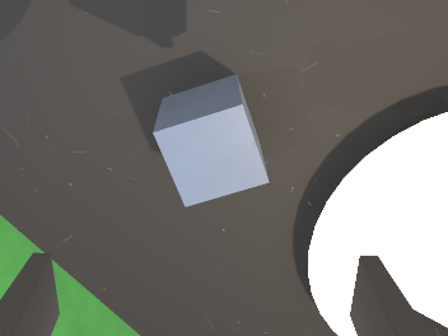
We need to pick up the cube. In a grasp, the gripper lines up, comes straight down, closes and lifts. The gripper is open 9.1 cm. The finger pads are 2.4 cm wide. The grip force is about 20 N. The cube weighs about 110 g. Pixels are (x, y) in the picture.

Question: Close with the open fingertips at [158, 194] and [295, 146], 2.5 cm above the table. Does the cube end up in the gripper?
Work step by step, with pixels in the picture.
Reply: Way in: clear.
The fingers overlap it by 2.5 cm from their tips.
Width at the pads: 5.0 cm
Once gripped, the pads press on it head-on.
Weight: about 110 g
Center of mass: [212, 137], 2.2 cm horizontally from the middle of where it's gripped
The pads can hold that.
Answer: Yes.
